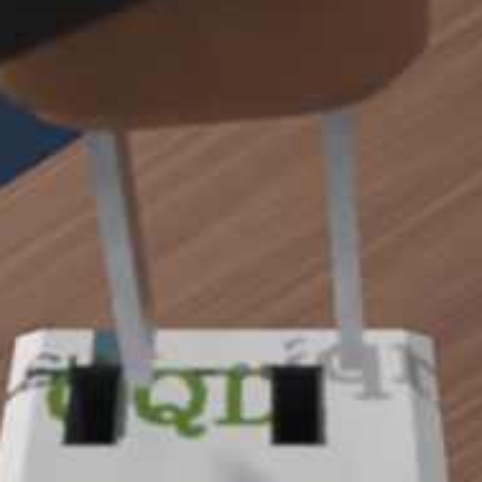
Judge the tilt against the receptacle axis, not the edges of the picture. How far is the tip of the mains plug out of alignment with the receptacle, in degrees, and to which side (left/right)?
5 degrees, right
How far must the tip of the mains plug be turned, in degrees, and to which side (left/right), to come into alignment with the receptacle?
5 degrees, left
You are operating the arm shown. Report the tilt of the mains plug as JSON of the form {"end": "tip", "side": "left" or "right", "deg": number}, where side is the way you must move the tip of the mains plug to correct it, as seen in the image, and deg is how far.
{"end": "tip", "side": "left", "deg": 5}
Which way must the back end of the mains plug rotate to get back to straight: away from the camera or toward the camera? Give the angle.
Toward the camera, 4°
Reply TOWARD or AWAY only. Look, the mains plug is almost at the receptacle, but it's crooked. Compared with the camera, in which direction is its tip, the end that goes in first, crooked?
TOWARD
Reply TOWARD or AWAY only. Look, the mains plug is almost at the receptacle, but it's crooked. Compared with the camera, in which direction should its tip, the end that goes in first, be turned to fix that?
AWAY
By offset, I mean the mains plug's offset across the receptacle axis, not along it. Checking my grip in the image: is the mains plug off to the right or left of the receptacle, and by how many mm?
Right, 3.2 mm
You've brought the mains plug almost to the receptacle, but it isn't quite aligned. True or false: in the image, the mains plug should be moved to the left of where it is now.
True
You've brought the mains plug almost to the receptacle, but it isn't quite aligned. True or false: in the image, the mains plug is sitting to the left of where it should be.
False
